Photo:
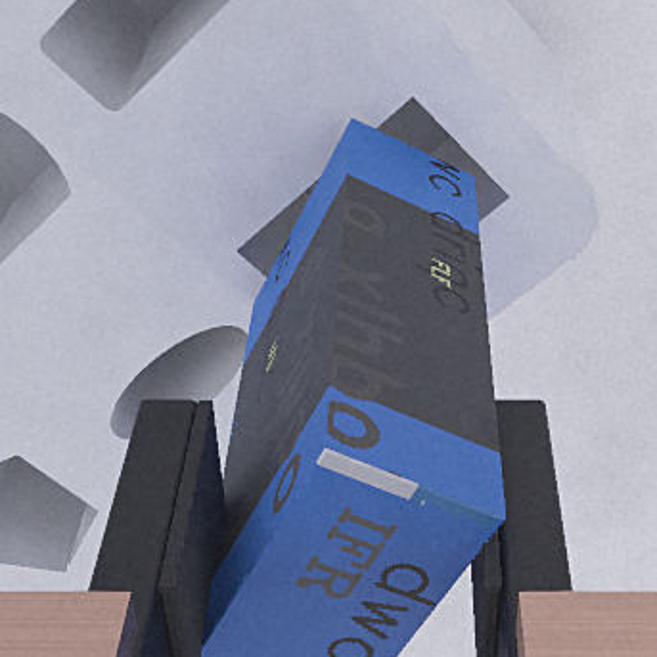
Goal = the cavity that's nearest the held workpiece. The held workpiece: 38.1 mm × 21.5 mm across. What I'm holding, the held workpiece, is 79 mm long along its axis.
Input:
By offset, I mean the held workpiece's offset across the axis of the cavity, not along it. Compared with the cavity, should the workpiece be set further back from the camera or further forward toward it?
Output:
Further forward
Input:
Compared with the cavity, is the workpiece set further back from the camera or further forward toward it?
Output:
Further back
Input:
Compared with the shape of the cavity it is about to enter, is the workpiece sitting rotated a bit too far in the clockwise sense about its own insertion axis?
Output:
No
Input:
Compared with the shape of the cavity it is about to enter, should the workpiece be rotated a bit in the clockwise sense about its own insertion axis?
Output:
Yes
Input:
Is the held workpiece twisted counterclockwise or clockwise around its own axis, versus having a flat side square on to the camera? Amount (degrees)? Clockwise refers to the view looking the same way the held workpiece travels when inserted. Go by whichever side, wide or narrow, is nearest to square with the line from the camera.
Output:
Clockwise, 23°
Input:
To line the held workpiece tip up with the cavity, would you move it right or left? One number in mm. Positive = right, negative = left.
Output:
+2
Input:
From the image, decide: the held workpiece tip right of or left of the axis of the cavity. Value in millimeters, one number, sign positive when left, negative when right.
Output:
+2
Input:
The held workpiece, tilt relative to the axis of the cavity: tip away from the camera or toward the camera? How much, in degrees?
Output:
Toward, 1°
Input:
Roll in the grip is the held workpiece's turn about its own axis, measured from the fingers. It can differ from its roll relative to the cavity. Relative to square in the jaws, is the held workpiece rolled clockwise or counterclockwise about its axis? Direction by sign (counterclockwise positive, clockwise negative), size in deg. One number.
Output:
-28
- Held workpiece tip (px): [359, 241]
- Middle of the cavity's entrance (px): [371, 224]
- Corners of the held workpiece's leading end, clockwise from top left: [351, 116], [474, 175], [366, 349], [253, 302]
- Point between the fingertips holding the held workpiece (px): [344, 454]
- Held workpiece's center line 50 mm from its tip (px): [348, 435]
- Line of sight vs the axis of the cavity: 29°
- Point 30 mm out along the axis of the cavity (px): [365, 326]
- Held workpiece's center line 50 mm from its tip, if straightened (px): [347, 430]
